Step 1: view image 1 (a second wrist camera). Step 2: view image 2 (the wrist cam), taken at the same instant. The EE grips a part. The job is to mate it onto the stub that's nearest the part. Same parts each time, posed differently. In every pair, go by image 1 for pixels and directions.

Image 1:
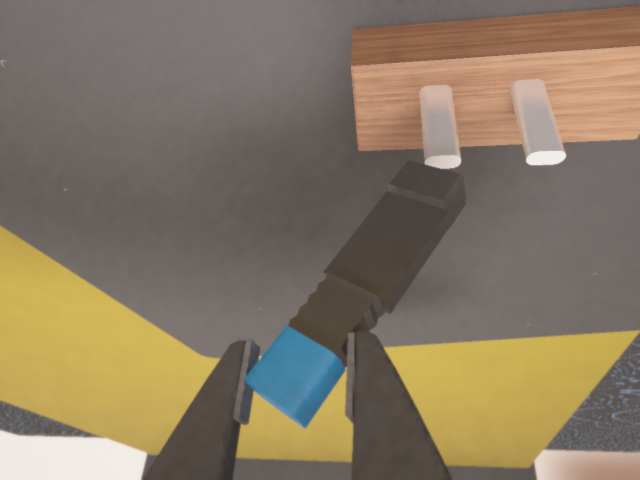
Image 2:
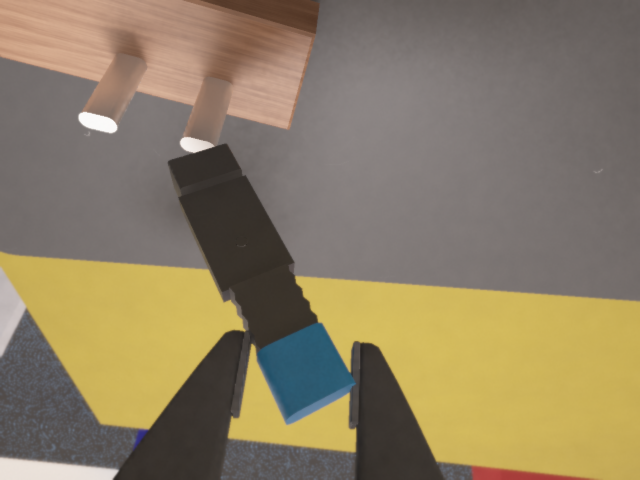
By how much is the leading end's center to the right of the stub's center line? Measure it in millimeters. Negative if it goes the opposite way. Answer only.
-2.3

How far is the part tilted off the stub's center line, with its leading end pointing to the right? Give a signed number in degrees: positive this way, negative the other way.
32

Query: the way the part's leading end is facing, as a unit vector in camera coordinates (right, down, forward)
[0.58, -0.71, 0.38]

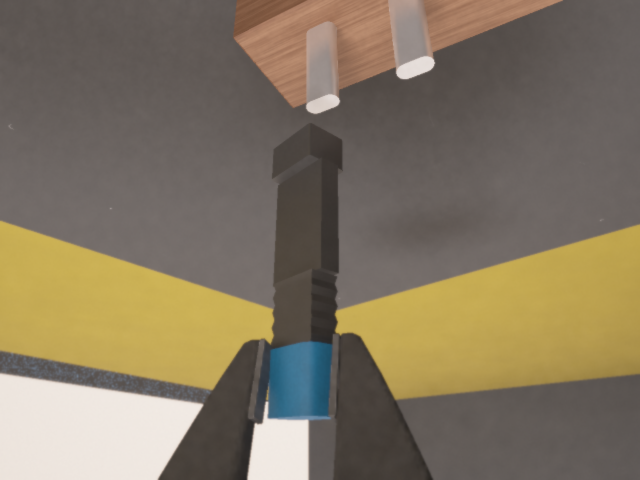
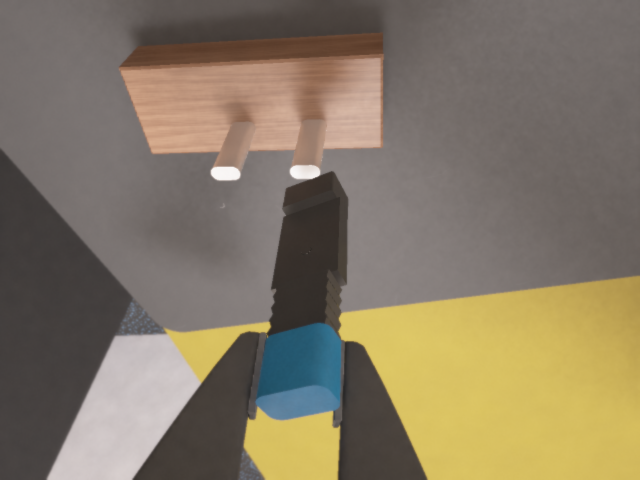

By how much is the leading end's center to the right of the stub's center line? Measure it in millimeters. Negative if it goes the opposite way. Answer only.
-4.9

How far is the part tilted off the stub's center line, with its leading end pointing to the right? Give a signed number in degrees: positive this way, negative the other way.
1

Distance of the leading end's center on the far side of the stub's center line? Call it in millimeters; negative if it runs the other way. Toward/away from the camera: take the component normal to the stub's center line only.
3.0

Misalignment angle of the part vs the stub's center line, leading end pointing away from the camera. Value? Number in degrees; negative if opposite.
-3

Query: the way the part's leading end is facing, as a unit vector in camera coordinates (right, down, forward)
[0.01, -0.91, 0.40]
